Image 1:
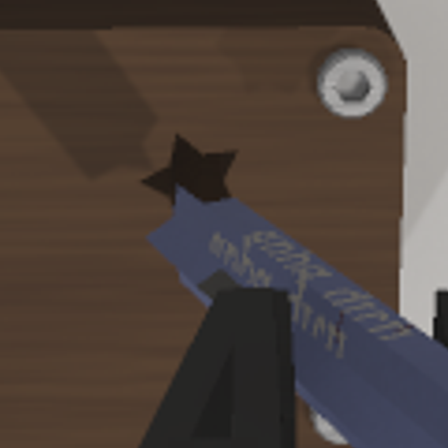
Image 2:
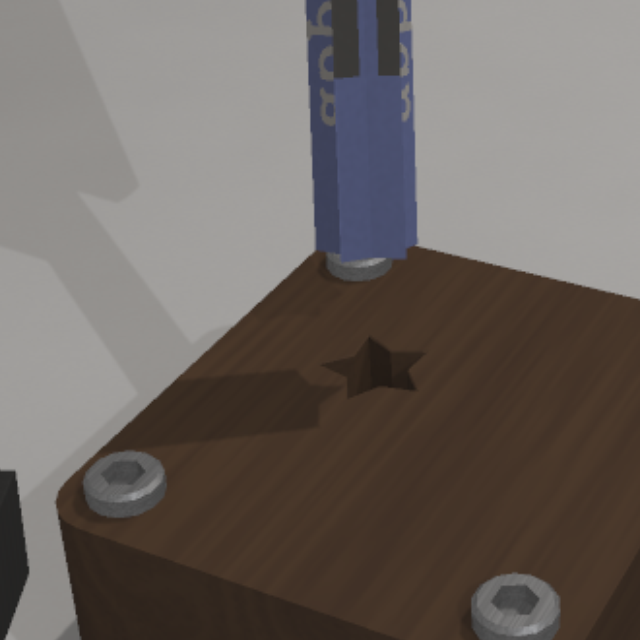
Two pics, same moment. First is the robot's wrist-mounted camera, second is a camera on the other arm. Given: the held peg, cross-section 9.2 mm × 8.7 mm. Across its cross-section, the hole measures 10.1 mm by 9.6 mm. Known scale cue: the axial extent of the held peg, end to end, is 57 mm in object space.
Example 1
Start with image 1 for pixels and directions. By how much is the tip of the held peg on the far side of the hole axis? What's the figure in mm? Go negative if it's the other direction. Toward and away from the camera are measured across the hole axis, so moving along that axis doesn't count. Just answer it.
0.0
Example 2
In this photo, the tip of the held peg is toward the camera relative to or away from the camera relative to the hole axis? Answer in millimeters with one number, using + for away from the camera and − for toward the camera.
0.0
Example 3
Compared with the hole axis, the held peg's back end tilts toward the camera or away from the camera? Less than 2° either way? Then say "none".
toward
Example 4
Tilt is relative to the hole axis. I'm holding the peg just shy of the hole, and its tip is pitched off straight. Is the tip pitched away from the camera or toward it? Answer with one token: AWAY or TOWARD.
AWAY
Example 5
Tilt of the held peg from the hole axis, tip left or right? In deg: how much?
left, 16°
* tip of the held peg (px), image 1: [195, 232]
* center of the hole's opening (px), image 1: [193, 181]
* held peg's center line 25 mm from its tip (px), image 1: [290, 311]
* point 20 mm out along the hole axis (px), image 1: [198, 265]
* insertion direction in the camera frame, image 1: [-0.04, -0.30, 0.95]
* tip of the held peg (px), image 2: [368, 250]
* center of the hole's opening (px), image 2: [375, 367]
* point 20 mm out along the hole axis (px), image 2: [364, 176]
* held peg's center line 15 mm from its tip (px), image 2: [362, 81]
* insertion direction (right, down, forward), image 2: [0.02, 0.86, 0.51]
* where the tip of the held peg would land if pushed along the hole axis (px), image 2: [375, 367]
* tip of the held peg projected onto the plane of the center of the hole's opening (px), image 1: [192, 181]
